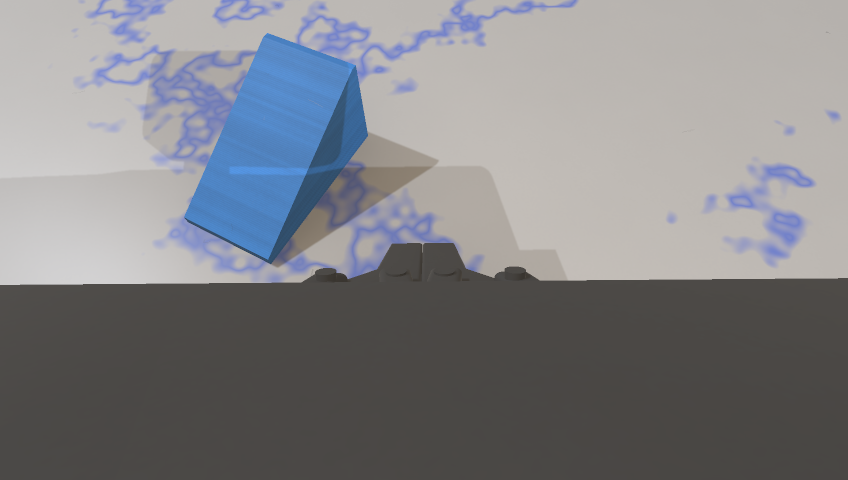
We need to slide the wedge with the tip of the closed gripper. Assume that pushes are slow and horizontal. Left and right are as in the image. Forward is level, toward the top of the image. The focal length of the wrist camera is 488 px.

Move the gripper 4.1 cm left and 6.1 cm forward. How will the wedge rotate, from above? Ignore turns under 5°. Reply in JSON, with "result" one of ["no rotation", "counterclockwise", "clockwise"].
{"result": "counterclockwise"}

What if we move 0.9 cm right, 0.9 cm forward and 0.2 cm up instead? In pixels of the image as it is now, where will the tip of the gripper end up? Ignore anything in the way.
(455, 232)

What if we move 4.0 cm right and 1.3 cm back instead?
(575, 309)
